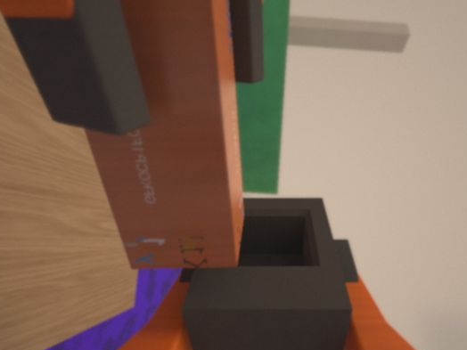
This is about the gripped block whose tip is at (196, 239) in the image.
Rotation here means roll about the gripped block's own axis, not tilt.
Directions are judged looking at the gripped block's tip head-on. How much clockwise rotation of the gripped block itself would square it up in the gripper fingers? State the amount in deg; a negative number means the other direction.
-27
